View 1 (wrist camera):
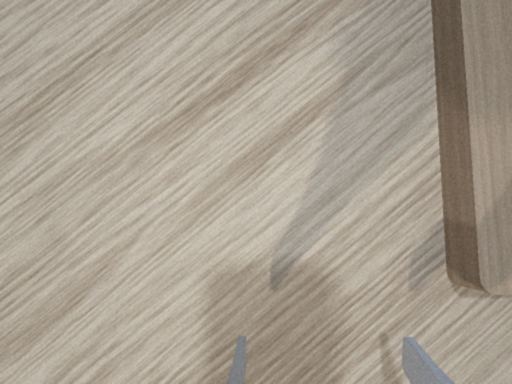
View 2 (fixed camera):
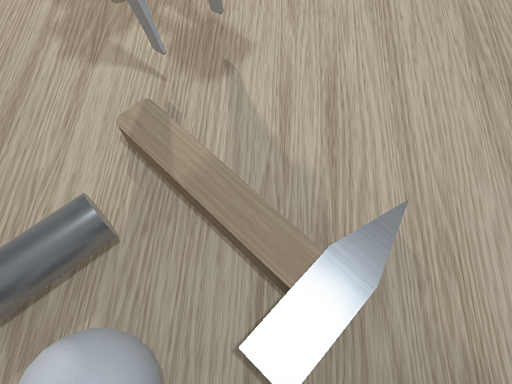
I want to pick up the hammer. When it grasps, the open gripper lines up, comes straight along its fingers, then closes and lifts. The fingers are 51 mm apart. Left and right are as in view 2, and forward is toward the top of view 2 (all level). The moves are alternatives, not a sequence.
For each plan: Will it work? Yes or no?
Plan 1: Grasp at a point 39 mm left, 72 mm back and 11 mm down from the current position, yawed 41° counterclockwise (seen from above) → No
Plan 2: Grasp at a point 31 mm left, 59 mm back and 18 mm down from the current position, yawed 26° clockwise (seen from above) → No
